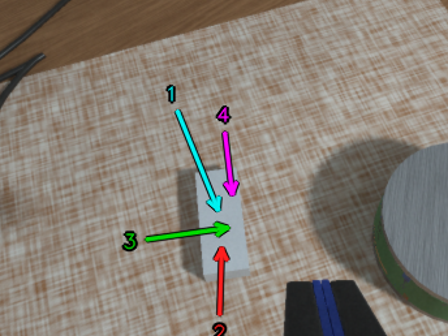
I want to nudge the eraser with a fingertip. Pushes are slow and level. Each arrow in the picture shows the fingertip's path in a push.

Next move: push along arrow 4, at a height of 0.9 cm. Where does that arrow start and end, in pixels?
From (225, 133) to (232, 193)

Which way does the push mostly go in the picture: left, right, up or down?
down

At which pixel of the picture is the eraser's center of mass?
(221, 222)

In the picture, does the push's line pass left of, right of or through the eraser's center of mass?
Right of it

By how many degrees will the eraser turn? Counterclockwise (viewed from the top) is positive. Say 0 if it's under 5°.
-8
